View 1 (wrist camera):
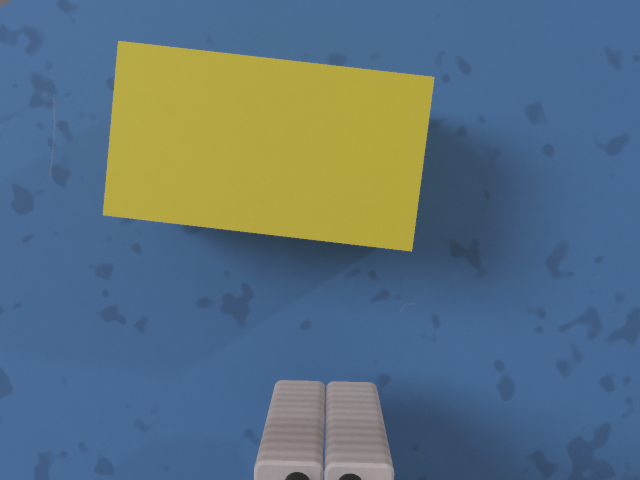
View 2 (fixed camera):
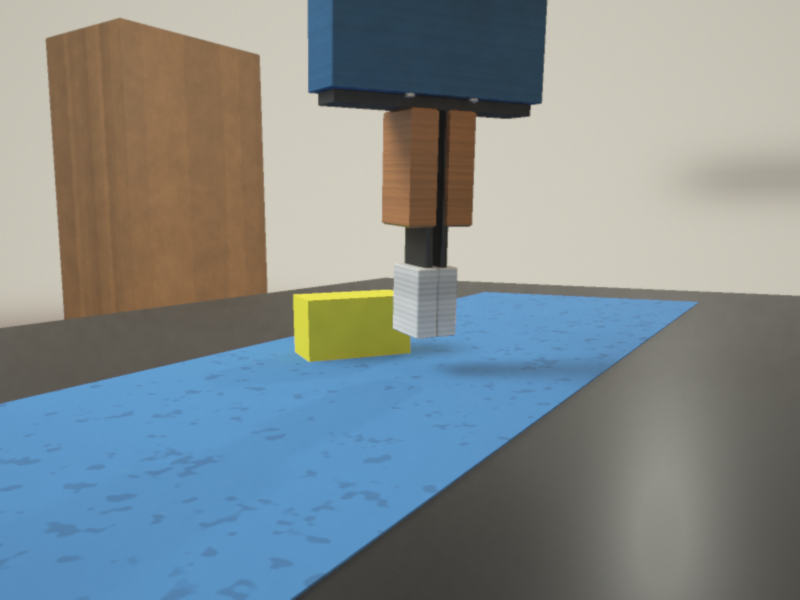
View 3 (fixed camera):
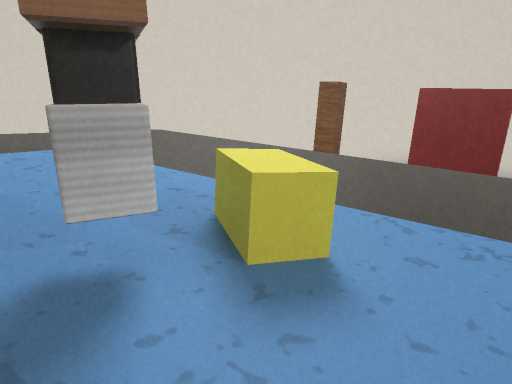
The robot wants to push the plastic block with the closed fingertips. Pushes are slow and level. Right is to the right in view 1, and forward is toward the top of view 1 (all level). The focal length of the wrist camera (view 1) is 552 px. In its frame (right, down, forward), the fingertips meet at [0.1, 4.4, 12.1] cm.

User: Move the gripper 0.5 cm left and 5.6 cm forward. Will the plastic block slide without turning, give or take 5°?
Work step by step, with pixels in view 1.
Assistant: The push goes from [324, 438] to [300, 179].
In view 1, it goes mostly up.
The center of mass is at [275, 154].
The push's line passes right of the center of mass.
Pushing up, right of the center of mass, turns it counterclockwise.
Answer: No
